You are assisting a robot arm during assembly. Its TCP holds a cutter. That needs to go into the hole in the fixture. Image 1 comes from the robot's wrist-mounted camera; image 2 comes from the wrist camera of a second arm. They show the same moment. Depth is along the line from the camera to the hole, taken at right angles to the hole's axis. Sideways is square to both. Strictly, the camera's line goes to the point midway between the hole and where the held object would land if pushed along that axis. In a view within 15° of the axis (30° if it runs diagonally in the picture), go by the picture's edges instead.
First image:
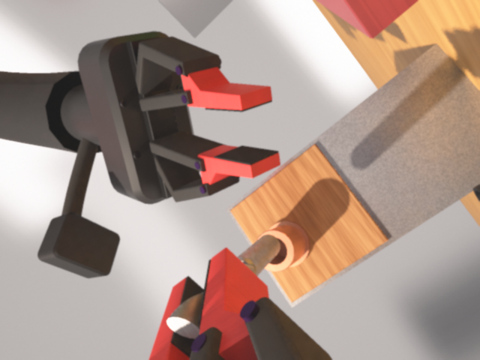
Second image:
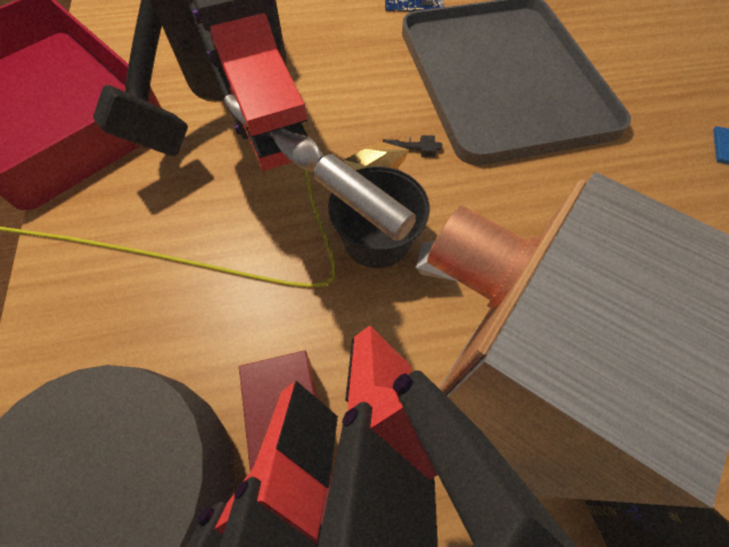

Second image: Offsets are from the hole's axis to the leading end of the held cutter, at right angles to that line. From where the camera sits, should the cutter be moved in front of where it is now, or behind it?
in front

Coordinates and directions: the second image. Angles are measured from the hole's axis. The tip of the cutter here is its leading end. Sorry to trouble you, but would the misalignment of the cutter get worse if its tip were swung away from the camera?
No

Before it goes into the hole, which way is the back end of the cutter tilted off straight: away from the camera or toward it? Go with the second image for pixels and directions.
The back end is tilted 2.4° away from the camera.

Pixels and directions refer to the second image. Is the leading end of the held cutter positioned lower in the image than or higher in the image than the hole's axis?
lower

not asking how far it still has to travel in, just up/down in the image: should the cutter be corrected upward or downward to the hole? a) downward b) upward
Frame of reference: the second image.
b

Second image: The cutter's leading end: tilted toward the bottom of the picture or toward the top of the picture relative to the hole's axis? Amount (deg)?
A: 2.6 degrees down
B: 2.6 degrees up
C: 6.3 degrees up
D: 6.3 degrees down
D

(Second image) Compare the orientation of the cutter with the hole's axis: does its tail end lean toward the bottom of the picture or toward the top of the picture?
up

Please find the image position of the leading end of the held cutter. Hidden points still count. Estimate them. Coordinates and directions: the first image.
(269, 245)

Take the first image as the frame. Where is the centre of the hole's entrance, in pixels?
(273, 251)

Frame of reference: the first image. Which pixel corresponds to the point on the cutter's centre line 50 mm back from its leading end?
(232, 281)

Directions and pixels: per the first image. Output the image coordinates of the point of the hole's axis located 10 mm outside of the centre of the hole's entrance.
(267, 254)

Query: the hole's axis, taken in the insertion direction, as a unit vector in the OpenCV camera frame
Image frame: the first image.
[0.38, 0.00, 0.92]

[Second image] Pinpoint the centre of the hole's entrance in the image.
(444, 234)

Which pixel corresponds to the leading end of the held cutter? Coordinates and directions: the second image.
(407, 229)

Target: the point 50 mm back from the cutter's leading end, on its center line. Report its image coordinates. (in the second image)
(301, 150)

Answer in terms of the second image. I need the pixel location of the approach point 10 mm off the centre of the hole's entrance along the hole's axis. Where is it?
(417, 218)

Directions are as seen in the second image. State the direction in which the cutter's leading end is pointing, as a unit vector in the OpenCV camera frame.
[0.74, 0.61, -0.28]

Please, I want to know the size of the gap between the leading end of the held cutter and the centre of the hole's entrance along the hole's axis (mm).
11.7 mm

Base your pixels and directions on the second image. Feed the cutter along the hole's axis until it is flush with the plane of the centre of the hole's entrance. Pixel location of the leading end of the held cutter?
(437, 247)

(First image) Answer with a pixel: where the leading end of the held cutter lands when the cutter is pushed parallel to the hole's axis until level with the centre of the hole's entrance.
(277, 241)

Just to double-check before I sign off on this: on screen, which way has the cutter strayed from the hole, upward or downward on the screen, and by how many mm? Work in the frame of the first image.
Upward, 3.4 mm
